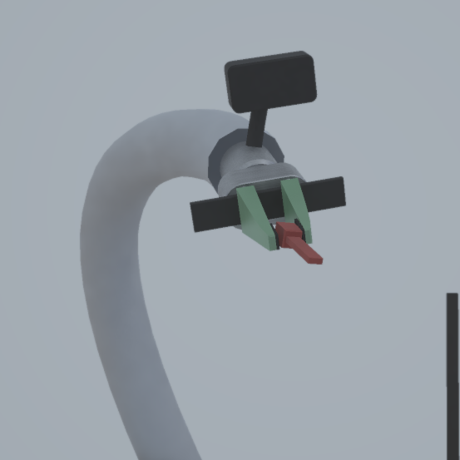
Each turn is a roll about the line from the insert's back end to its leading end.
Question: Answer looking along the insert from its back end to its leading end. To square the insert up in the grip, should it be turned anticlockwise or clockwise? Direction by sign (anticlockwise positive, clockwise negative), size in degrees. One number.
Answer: -16
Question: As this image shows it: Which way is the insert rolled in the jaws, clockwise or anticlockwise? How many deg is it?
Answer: 16° clockwise
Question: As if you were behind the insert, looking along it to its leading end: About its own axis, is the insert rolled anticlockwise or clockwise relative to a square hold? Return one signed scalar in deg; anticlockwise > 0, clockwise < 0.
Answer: 16
